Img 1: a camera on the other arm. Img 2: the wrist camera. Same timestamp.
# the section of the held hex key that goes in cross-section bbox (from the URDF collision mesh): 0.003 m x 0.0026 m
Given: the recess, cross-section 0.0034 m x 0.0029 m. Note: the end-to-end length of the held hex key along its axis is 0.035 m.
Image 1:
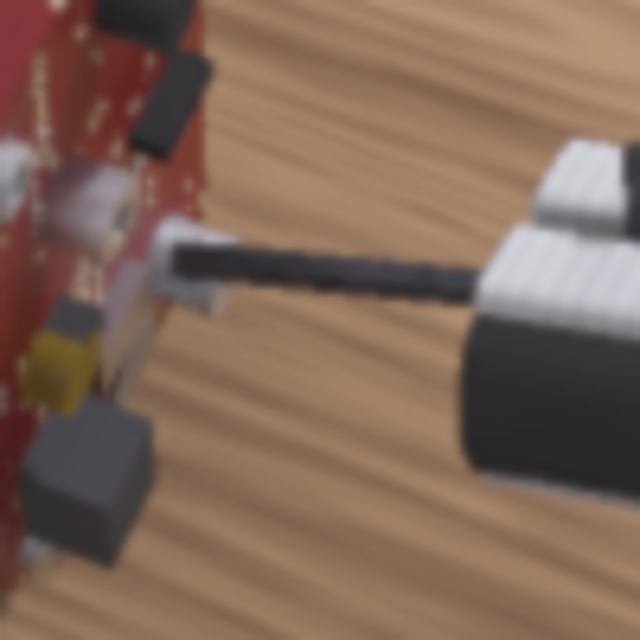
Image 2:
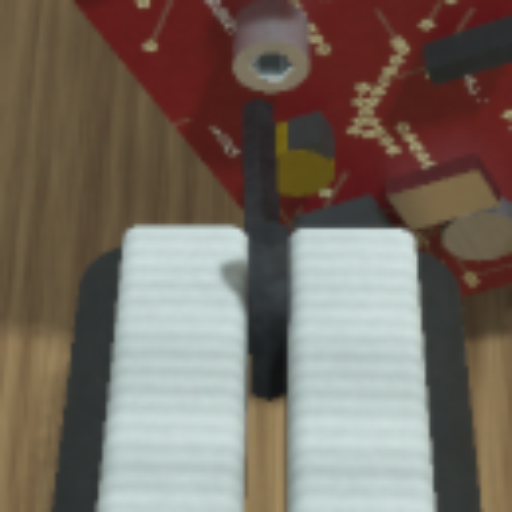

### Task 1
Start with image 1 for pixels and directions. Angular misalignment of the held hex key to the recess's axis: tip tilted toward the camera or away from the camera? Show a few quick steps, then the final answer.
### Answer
If it were straight, the held hex key would be seen about 78° from end-on
It's seen about 69° from end-on
Its tail end leans 78 - 69 = 9° toward the camera, so its tip points away from the camera
=> Away

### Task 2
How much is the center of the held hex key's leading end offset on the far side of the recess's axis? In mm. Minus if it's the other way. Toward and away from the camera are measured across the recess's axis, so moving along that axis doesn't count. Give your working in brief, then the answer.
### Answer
Image 1: tip at [175, 258], recess at [122, 221]
Image 2: tip at [257, 112], recess at [271, 66]
Let g be the gap along the axis, d the offset away from image 1's camera, and s the offset downward in image 1
s ≈ 1.1 mm
In image 1 it looks 4.2 mm out along the axis: 0.97 g + 0.23 d = 4.2
In image 2 it looks -1.1 mm across the axis (right is positive): 0.79 d - 0.61 s = -1.1
Solving: g = 4.5 mm, d = -0.5 mm
=> -0.5
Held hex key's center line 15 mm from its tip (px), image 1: [387, 279]
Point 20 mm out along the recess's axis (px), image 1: [396, 326]
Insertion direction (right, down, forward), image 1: [-0.93, -0.35, 0.15]
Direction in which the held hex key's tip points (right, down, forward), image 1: [-0.96, -0.08, 0.28]
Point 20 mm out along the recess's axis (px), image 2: [272, 262]
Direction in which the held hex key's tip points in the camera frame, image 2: [0.05, -0.58, 0.81]
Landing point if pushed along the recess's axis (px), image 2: [257, 71]
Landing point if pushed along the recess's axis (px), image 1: [114, 235]

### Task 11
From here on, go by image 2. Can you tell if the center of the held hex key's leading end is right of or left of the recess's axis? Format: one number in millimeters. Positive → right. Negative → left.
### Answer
-1.1

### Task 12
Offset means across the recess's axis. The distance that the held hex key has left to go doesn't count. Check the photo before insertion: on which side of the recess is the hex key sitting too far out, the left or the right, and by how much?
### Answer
The left, 1.1 mm
